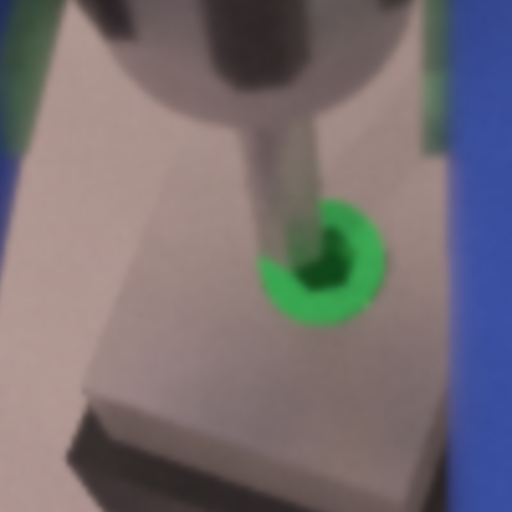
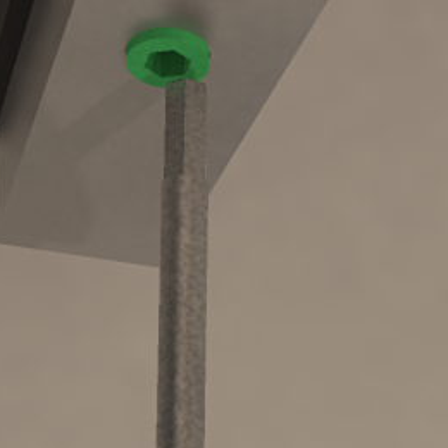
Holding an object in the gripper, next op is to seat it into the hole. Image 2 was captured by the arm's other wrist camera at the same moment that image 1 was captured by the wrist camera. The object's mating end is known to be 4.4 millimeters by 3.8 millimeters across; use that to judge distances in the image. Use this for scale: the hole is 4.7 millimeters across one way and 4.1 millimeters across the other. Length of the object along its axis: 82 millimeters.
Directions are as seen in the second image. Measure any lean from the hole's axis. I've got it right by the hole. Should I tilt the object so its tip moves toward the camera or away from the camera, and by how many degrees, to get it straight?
Tip away from the camera, 2.6°
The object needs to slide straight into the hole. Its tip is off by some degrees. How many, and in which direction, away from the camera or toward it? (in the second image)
2.6 degrees, toward the camera.
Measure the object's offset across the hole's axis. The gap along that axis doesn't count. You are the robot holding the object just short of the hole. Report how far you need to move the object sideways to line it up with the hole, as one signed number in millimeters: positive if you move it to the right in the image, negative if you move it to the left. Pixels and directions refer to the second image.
-2 mm
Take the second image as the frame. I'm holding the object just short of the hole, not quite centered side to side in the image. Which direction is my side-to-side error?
Rightward.
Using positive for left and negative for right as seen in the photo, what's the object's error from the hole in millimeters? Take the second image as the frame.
-2 mm
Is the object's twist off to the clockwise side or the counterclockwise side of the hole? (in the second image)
counterclockwise
